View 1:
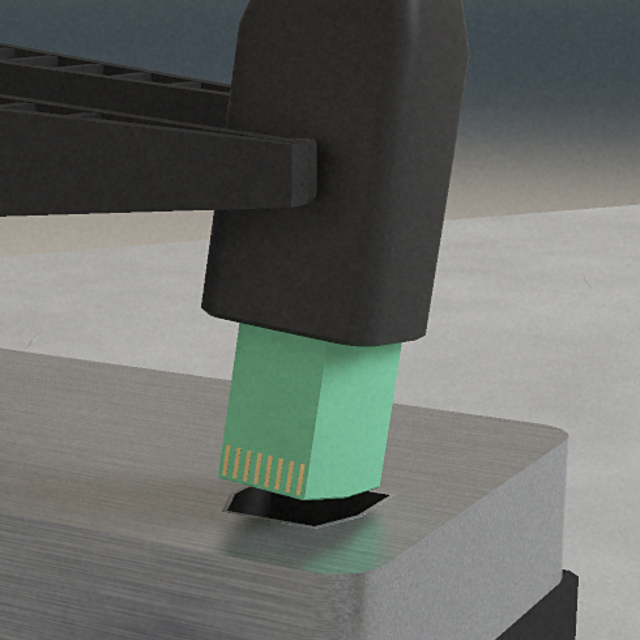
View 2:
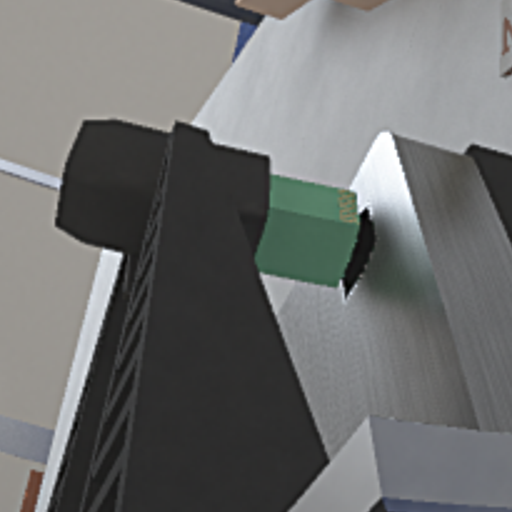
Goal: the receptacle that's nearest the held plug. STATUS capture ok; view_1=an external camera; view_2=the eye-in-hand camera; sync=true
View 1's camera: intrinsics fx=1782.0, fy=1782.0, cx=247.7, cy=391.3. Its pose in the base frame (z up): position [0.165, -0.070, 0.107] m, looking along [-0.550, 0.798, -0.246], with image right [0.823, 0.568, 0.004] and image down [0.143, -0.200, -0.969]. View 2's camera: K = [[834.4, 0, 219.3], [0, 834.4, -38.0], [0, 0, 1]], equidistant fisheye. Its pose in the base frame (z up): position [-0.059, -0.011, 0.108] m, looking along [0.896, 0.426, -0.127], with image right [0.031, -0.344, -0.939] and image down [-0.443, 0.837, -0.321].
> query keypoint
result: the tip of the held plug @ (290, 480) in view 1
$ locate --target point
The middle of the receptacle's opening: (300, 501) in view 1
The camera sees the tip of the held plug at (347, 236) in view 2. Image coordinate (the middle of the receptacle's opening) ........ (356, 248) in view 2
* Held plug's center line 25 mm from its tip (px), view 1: (322, 264)
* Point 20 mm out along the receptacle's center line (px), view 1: (302, 332)
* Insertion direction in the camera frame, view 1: [0.00, 0.97, 0.25]
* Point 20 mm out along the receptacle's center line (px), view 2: (263, 224)
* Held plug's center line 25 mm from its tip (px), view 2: (224, 210)
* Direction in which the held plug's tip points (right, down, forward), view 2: [0.97, 0.23, 0.01]
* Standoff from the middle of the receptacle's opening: 3.1 mm
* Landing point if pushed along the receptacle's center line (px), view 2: (361, 239)
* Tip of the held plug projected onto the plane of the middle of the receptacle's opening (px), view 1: (290, 507)
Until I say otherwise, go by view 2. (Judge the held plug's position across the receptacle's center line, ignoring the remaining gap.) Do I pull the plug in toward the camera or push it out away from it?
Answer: Push it out away from the camera, 1.5 mm.
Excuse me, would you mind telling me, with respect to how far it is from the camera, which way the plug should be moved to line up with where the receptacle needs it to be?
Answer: Farther from the camera
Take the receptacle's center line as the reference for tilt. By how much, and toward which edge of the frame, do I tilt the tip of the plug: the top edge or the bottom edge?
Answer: 3° toward the bottom edge
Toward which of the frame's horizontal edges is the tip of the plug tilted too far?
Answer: Toward the top edge
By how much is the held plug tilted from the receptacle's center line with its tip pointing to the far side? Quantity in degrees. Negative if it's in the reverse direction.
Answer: -8
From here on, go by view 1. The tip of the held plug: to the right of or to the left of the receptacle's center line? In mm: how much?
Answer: 1.2 mm left
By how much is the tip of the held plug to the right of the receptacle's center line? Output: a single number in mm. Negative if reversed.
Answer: -1.2
